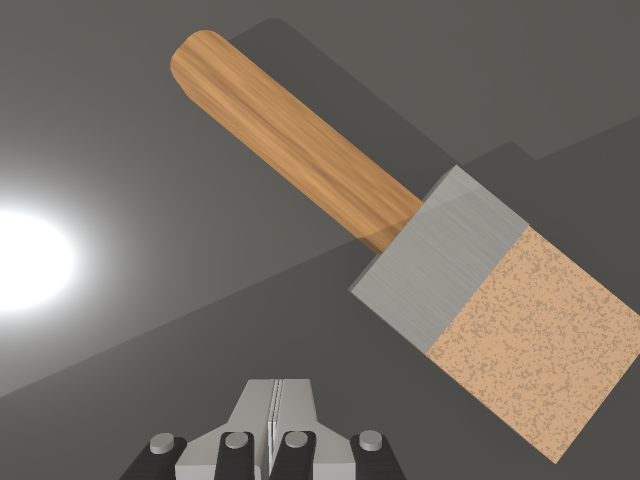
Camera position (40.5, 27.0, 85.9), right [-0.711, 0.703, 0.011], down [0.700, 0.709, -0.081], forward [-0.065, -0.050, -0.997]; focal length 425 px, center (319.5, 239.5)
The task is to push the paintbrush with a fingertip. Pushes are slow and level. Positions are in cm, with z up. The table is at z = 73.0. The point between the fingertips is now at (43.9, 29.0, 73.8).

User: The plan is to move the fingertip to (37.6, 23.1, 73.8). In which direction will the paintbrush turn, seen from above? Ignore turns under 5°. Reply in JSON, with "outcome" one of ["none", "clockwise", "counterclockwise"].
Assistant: {"outcome": "clockwise"}
